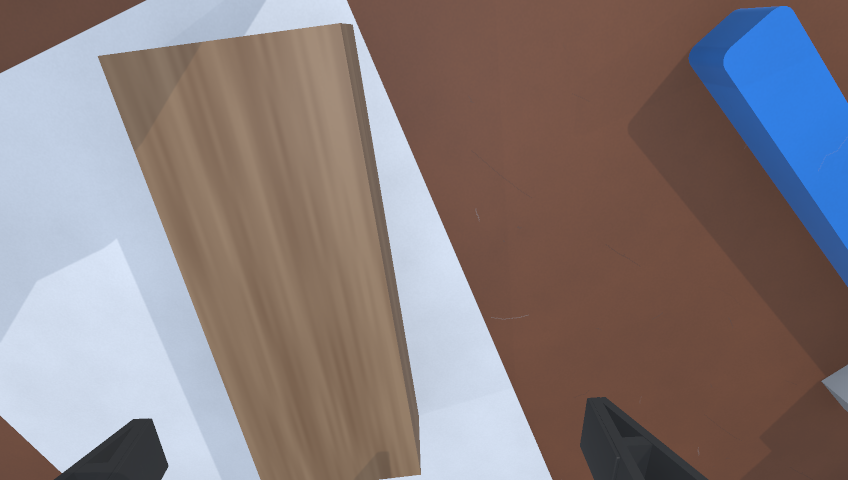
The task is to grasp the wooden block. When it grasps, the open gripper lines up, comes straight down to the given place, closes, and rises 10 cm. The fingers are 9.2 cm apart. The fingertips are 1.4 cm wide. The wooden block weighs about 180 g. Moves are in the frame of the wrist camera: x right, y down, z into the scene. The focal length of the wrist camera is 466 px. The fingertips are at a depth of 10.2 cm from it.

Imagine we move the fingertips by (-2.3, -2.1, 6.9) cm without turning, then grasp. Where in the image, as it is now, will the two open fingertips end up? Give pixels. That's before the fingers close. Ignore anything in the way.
(206, 303) and (457, 293)

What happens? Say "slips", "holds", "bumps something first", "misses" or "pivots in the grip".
holds
